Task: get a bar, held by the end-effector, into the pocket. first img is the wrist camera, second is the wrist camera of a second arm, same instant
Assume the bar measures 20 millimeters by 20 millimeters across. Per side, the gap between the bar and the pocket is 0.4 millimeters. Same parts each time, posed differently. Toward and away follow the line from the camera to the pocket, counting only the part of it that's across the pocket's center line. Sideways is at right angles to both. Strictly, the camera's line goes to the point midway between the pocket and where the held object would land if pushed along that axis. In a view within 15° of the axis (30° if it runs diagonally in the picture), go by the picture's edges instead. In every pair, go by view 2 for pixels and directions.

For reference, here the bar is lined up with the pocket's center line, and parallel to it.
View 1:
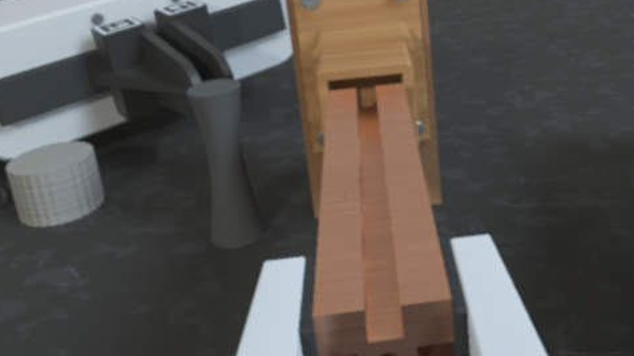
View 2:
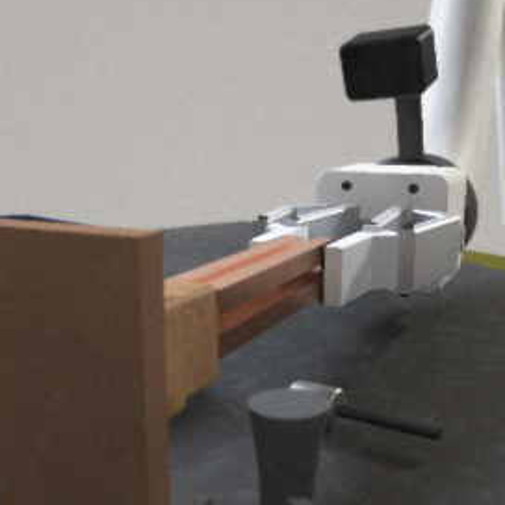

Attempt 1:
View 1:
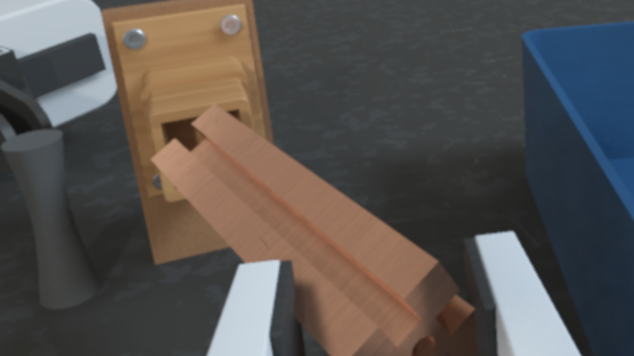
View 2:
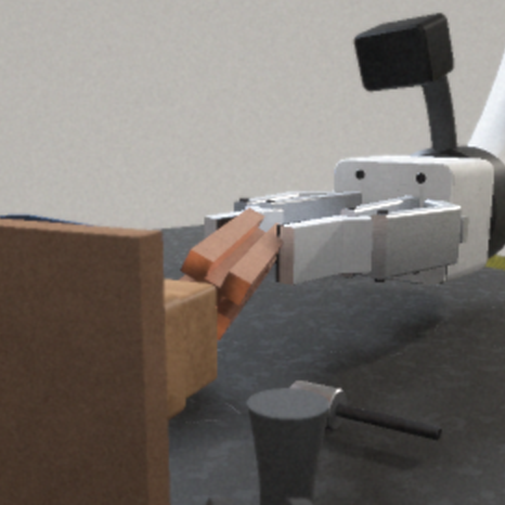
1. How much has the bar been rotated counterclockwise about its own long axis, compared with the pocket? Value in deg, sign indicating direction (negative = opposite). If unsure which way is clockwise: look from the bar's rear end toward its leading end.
29

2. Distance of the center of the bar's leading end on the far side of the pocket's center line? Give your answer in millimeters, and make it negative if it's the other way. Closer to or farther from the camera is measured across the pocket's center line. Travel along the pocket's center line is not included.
-2.5

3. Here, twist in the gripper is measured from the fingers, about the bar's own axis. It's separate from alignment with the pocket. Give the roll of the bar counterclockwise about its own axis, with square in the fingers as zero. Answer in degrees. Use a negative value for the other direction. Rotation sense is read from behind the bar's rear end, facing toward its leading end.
29

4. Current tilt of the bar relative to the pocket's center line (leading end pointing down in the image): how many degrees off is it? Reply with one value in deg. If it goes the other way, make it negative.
7

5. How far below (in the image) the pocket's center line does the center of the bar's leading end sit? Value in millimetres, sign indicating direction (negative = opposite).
-4.5

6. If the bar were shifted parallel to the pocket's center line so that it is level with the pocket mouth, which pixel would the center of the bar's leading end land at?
[173, 309]

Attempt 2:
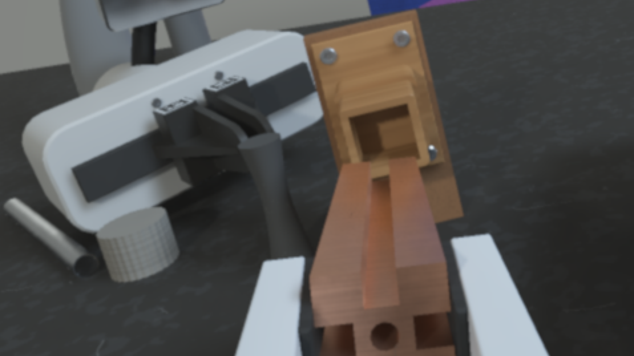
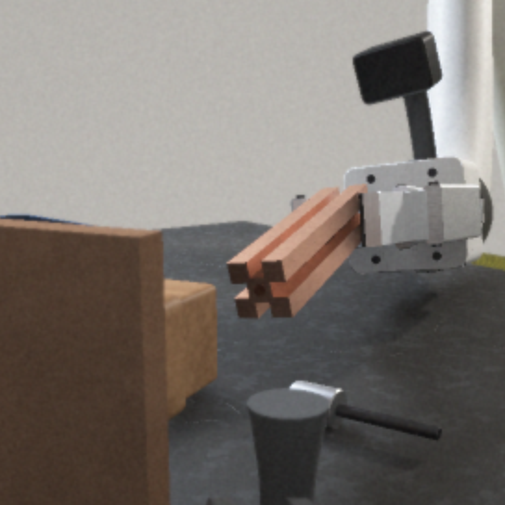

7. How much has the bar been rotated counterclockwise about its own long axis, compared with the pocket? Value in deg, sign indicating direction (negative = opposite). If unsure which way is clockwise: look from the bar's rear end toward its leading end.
-8

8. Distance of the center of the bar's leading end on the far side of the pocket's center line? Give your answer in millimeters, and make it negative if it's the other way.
-2.1

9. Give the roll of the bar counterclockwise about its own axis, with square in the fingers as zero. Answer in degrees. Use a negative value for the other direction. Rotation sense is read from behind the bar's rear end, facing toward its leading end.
0

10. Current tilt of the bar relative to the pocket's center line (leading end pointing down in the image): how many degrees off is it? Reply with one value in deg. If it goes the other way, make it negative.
9

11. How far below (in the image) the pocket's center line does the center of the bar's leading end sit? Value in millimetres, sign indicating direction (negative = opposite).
1.1

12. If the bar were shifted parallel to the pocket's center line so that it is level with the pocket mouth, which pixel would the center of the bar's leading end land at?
[181, 328]

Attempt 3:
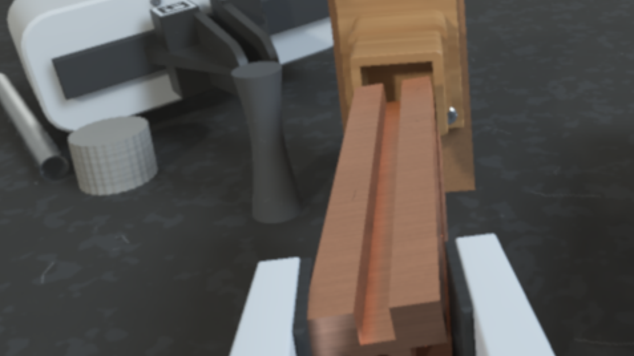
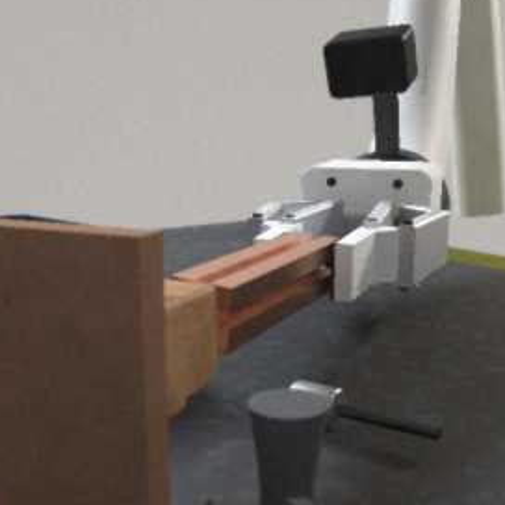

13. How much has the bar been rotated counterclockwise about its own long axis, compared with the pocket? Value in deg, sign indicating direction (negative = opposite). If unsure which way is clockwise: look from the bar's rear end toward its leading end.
5

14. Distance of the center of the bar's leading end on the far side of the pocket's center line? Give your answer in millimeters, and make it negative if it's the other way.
0.2

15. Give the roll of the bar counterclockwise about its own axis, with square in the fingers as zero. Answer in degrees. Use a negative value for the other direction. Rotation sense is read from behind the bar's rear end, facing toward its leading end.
5

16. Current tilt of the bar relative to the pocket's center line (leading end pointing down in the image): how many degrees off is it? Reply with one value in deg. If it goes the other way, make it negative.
0

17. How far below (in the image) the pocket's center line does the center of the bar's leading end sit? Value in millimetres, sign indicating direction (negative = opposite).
-0.2

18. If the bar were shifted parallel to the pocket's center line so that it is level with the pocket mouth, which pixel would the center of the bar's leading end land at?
[173, 327]
